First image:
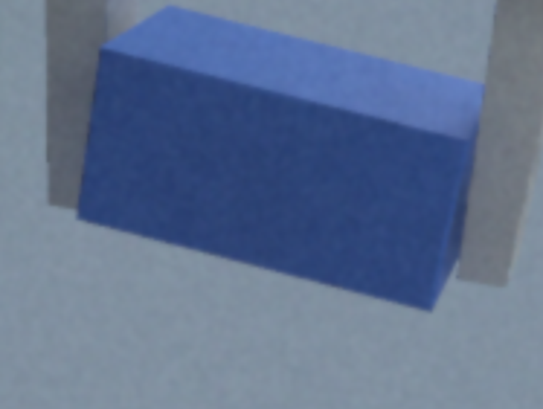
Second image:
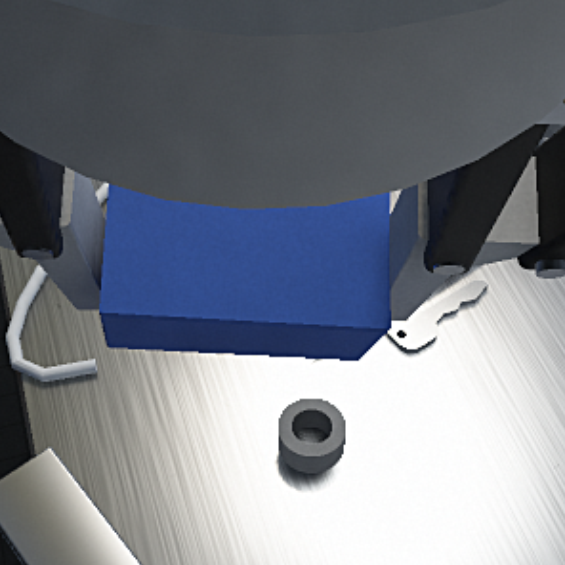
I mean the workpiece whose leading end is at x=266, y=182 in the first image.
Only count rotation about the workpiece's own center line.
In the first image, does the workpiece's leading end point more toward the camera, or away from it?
toward
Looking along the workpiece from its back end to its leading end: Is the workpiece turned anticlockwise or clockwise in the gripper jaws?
anticlockwise
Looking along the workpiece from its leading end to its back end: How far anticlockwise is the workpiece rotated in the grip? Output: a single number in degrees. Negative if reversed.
-5
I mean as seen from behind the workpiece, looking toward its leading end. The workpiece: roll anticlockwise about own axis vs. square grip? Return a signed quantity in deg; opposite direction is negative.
5
